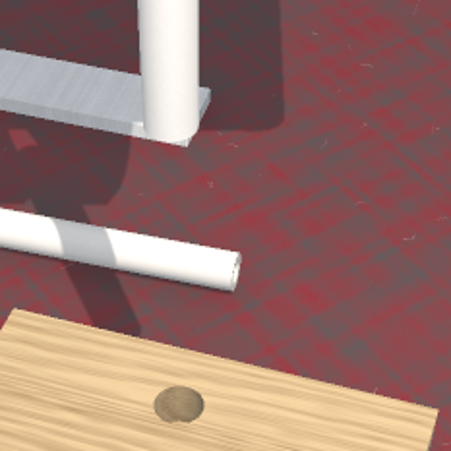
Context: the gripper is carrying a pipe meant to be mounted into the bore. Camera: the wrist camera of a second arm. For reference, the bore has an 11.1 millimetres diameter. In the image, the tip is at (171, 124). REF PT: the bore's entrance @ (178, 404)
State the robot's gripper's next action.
It's lined up and straight, so slide it straight in.
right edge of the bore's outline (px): (204, 404)
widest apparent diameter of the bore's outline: 51 px
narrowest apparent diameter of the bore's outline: 38 px
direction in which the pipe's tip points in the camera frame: [0.01, 0.59, 0.81]
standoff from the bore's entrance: 73 mm
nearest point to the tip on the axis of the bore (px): (172, 125)
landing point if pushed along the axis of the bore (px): (177, 404)
